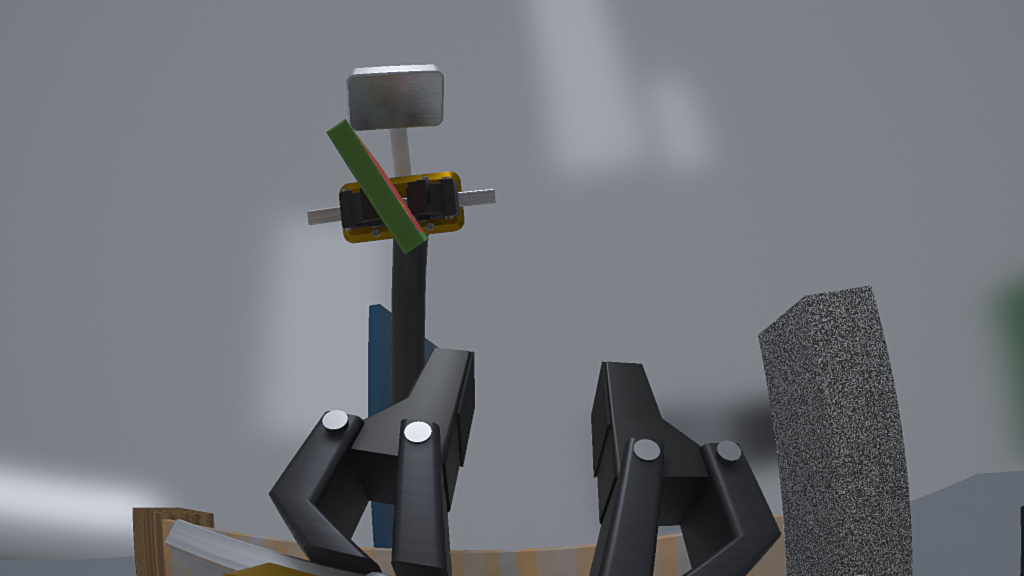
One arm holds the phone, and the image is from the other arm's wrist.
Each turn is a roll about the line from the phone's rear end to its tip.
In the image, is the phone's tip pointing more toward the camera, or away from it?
Toward
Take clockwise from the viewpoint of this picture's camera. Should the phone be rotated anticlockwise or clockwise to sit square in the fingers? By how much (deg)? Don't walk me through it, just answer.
Clockwise, 27°
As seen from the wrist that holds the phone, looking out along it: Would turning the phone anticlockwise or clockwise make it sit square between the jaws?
Anticlockwise
